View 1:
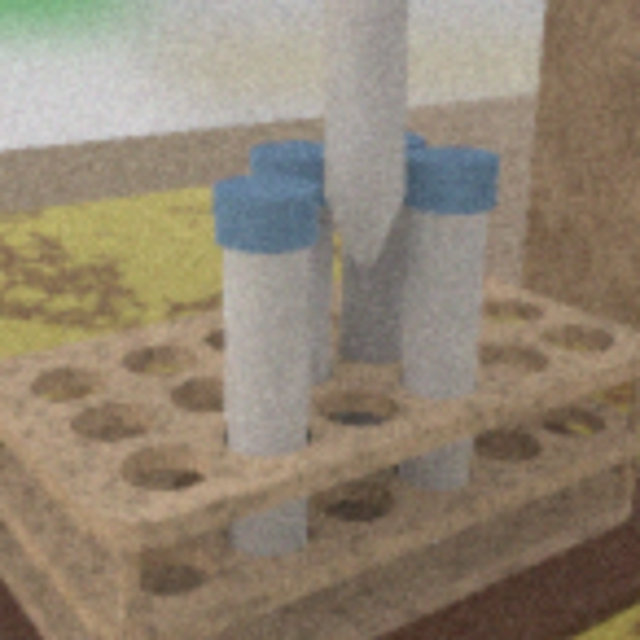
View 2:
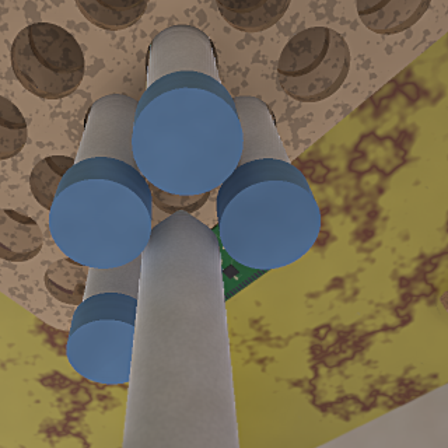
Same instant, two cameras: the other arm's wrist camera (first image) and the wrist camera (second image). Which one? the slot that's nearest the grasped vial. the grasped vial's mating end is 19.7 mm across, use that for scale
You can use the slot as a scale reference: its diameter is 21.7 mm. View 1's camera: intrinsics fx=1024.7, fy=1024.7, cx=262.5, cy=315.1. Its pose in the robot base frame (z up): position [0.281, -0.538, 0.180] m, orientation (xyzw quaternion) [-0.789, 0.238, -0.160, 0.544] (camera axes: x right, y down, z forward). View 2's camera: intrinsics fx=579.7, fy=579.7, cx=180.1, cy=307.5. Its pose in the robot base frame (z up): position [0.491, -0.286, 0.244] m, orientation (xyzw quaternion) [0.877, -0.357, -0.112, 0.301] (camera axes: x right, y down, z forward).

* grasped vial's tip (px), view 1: (364, 262)
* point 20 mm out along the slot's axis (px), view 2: (180, 215)

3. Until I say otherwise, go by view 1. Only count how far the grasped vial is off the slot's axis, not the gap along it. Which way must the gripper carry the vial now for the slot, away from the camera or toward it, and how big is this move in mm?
Toward the camera, 8.1 mm.
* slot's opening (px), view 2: (179, 186)
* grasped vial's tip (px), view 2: (181, 218)
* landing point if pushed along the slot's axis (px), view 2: (179, 164)
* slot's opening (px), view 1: (357, 407)
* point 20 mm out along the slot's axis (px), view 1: (359, 335)
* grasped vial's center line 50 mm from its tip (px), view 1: (365, 60)

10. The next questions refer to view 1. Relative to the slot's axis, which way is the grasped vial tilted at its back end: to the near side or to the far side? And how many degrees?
0°
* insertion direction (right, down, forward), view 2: [-0.02, -0.61, 0.79]
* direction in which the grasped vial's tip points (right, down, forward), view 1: [0.03, 0.94, 0.35]
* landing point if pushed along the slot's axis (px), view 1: (360, 393)
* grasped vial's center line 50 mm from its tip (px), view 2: (181, 331)
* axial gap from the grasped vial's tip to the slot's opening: 36.7 mm

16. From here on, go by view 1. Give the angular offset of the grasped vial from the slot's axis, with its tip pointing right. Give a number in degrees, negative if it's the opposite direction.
1
